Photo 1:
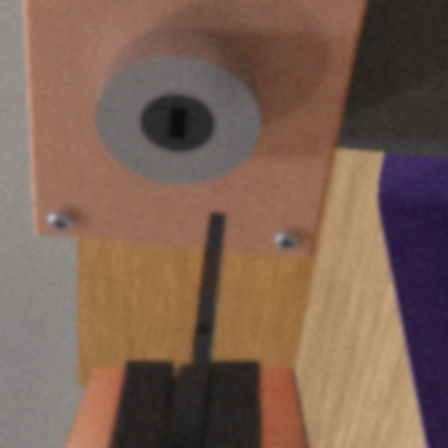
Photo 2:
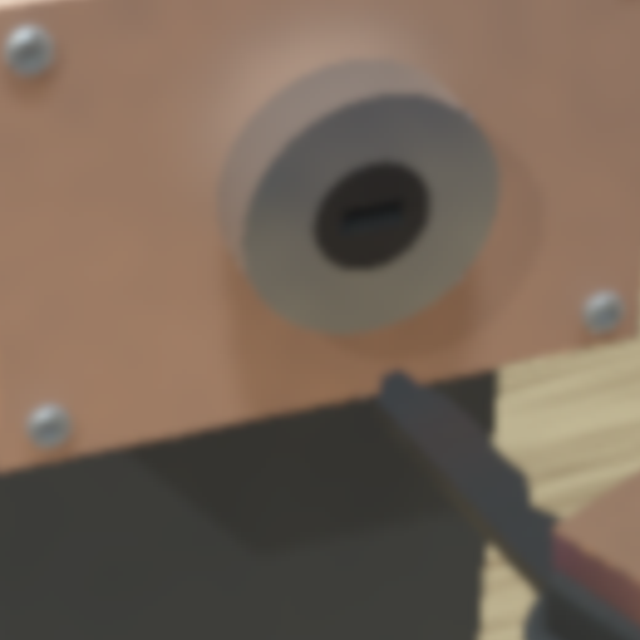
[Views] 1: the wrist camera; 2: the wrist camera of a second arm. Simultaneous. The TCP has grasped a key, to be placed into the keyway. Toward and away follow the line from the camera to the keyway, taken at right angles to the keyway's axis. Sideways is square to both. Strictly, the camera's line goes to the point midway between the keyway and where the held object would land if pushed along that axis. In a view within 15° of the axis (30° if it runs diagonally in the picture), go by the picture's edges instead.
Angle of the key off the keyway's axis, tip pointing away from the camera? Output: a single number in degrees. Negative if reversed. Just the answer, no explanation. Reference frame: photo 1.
+5
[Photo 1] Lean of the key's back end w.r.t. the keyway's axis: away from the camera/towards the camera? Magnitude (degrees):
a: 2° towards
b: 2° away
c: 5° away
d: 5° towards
d
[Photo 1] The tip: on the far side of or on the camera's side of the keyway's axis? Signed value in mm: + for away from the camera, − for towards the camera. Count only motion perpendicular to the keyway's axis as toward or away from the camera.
+4.5
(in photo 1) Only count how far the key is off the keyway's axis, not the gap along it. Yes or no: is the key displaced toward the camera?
No
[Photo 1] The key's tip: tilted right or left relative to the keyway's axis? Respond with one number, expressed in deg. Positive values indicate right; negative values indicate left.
+2
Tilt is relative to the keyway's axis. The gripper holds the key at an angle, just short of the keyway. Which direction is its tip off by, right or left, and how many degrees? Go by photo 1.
Right, 2 degrees
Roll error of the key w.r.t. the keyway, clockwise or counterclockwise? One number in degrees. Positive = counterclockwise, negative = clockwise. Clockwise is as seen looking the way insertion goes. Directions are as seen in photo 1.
+6
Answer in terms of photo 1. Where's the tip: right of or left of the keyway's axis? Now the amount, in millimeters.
right, 7.8 mm
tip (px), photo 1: (218, 217)
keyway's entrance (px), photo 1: (177, 123)
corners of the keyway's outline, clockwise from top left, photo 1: (170, 106), (187, 108), (185, 139), (167, 138)
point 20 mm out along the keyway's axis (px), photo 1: (167, 209)
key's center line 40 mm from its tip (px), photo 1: (193, 430)
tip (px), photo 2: (392, 382)
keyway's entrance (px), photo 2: (372, 216)
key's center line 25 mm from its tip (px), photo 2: (531, 530)
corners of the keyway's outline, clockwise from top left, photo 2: (341, 210), (405, 198), (403, 223), (340, 235)
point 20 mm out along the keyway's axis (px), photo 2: (457, 326)
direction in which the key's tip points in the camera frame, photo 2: [-0.37, -0.45, 0.81]
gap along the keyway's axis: 16.3 mm
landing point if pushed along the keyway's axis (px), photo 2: (328, 291)
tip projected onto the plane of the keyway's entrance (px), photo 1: (222, 148)
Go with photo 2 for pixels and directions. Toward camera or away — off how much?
4.3 mm away from the camera.
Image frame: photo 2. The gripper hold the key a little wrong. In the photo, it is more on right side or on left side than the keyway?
Left side
